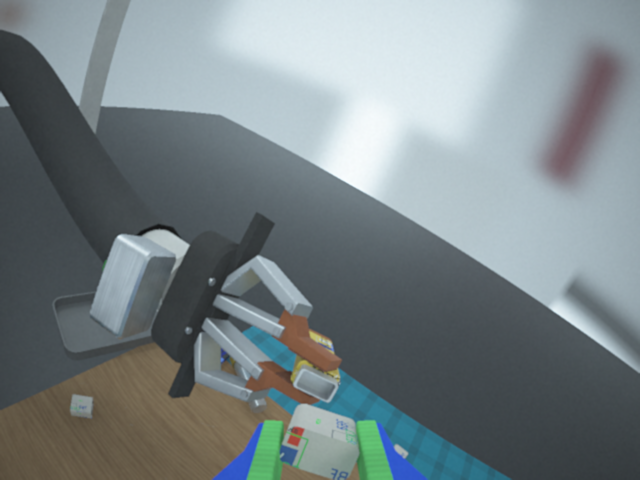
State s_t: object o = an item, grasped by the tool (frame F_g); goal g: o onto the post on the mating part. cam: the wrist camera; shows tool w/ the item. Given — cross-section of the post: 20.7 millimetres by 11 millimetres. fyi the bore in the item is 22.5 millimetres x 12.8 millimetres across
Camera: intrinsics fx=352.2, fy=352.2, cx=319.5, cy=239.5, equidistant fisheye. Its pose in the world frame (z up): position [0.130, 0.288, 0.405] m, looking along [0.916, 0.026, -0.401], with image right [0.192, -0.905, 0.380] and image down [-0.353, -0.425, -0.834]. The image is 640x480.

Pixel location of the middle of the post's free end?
(315, 385)
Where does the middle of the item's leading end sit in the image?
(322, 427)
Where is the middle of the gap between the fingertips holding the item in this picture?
(319, 438)
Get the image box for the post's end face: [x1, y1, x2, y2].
[292, 367, 339, 403]
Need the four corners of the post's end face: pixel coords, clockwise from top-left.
(302, 367), (339, 385), (329, 403), (292, 385)
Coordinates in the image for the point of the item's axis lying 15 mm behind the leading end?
(320, 442)
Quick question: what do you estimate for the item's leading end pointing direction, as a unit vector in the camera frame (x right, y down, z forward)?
[0.05, 0.16, 0.99]
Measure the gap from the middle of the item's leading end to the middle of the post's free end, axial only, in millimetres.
41
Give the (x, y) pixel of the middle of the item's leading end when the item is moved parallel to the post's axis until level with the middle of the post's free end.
(320, 393)
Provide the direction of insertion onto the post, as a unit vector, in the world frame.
[0.88, 0.00, -0.48]
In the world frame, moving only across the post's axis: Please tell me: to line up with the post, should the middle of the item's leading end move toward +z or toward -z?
+z
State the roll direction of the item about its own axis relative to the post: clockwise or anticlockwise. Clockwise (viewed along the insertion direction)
anticlockwise
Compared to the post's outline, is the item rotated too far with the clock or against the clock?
against
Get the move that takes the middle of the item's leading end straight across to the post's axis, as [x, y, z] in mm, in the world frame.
[1.4, 3.8, 2.5]
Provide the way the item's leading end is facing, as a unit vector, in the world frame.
[0.85, -0.09, -0.51]
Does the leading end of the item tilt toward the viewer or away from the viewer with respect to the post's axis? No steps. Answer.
away
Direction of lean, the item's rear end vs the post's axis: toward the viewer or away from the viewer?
toward
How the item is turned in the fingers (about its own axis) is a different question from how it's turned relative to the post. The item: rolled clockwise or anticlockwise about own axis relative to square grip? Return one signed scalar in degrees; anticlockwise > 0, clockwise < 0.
-20
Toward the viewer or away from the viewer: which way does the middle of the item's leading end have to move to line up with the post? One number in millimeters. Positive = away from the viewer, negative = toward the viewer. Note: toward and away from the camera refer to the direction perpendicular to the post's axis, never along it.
-4
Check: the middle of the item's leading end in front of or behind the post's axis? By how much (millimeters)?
4 mm behind
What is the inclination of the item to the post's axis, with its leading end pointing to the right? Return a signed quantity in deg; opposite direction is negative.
3
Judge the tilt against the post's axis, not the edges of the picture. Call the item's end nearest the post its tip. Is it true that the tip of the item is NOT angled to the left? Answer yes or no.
yes
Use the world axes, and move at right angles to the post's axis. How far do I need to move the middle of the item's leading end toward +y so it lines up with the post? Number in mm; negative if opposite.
4
